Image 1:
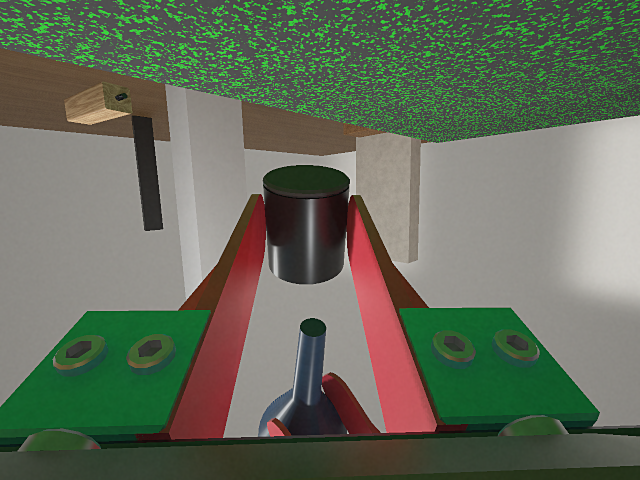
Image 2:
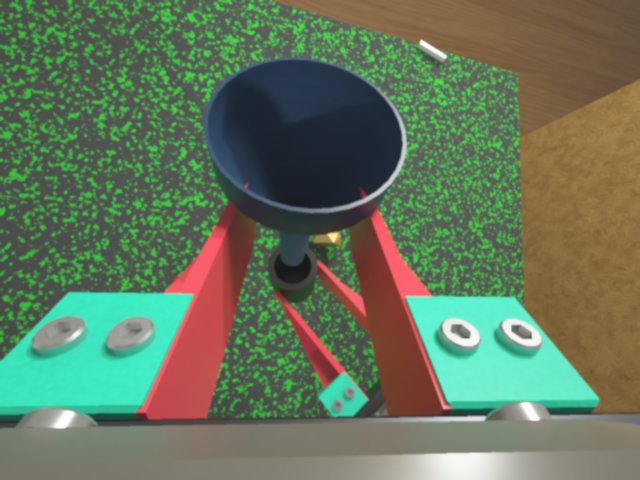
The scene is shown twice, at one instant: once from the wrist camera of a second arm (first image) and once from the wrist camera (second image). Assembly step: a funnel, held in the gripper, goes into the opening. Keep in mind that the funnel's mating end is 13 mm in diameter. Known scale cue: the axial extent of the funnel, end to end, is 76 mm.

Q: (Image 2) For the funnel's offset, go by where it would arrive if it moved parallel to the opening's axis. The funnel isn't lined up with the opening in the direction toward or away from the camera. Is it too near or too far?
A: Too near

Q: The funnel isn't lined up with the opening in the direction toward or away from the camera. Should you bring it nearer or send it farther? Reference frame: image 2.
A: Farther

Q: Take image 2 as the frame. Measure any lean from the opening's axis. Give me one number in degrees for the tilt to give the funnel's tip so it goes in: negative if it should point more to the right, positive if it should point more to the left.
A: -4°

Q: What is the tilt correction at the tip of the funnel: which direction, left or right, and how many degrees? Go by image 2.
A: Right, 4°

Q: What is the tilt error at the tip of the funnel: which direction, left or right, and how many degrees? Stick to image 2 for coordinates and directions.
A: Left, 4°
